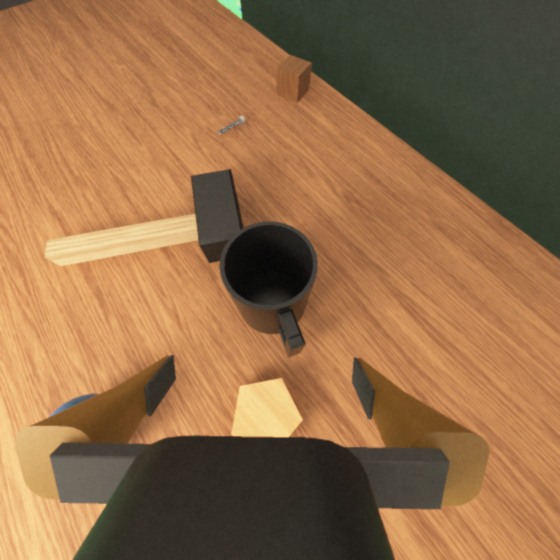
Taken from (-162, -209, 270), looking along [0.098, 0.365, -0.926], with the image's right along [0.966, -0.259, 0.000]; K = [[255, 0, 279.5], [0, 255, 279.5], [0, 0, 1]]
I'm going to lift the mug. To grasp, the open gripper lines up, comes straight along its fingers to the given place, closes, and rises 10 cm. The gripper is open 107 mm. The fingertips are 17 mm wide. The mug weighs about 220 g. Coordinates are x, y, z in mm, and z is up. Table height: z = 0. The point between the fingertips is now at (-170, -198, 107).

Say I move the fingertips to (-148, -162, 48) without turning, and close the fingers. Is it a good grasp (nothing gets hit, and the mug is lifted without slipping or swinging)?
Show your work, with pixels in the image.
Open fingertips: (221, 322) and (342, 323)
Their height above the table: 48 mm
Way in: clear.
The fingers overlap it by 43 mm from their tips.
Width at the pads: 12 mm
Once gripped, the pads press on it head-on.
Weight: about 220 g
Center of mass: (273, 293)
The pads can hold that.
Answer: Yes.

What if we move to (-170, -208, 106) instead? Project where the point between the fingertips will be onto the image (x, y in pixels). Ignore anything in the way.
(267, 385)

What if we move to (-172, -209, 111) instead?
(264, 388)
